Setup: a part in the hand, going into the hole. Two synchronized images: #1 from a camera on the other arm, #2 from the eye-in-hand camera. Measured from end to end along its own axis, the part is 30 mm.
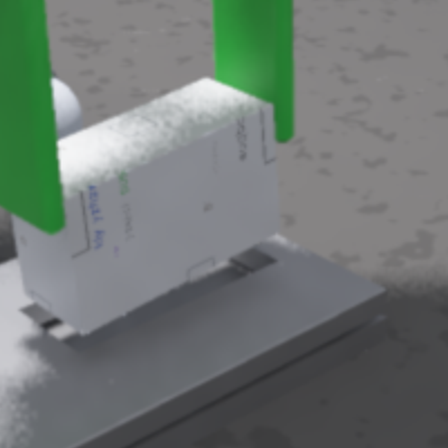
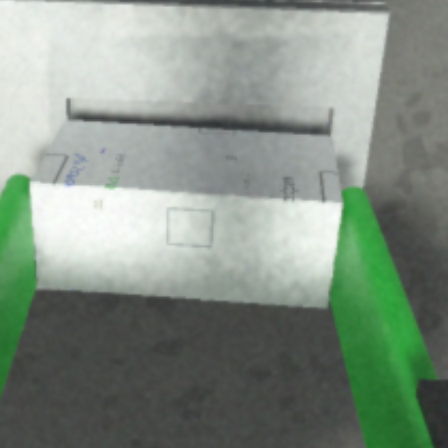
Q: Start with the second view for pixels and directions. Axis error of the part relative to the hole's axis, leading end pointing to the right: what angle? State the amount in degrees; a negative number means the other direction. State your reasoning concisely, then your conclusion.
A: Leading end at (195, 176)
30 mm back along its center line: (182, 246)
If it were straight, that would be at (194, 247)
The difference has a component of 11.8 px to the left
At about 5.84 px/mm, that's 11.8 / 5.84 = 2.0 mm
Its tail end leans asin(2.0 / 30) = 4° that way, so its leading end points to the right
=> 4
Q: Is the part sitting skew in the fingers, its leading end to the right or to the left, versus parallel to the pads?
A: right
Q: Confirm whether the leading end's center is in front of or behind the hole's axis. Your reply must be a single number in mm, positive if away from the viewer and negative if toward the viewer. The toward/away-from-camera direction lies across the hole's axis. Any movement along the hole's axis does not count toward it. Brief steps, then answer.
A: The second view: leading end at (195, 176), hole at (197, 153)
The first view: leading end at (155, 263), hole at (151, 284)
Let g be the gap along the axis, d the offset away from the second view's camera, and s the offset to the right in the second view
s ≈ -0.4 mm
In the second view it looks 4.4 mm out along the axis: 0.38 g + 0.93 d = 4.4
In the first view it looks 4.3 mm out along the axis: 0.86 g - 0.4 d + 0.31 s = 4.3
Solving: g = 6.2 mm, d = 2.2 mm
=> 2.2
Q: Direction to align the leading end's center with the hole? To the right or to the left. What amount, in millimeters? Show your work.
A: Leading end at (195, 176), hole at (197, 153)
Gap along the axis ≈ 6.2 mm
Pushed straight in, it lands at (195, 164)
Its miss has a component of 2.0 px to the left
Scale that way ≈ 4.88 px/mm
Offset = 2.0 / 4.88 = 0.4 mm
=> right, 0.4 mm
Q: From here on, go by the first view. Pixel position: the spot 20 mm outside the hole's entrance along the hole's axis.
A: (146, 200)
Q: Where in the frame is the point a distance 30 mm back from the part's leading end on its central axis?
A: (140, 134)
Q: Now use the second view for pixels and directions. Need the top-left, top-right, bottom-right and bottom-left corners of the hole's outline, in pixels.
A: (66, 97), (334, 107), (321, 206), (69, 197)
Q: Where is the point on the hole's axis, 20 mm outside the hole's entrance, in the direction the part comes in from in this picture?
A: (197, 195)
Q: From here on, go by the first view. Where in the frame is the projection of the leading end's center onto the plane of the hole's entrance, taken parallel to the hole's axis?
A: (156, 289)
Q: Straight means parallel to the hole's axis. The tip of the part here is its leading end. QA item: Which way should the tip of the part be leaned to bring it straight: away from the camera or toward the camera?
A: The tip should be leaned 2° toward the camera.
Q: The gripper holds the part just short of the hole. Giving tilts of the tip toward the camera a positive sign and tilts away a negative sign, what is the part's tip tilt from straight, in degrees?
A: -2°
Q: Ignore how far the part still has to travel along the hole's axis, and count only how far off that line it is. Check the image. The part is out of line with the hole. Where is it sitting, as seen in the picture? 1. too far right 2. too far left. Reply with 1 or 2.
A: 1
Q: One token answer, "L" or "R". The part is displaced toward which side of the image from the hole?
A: R
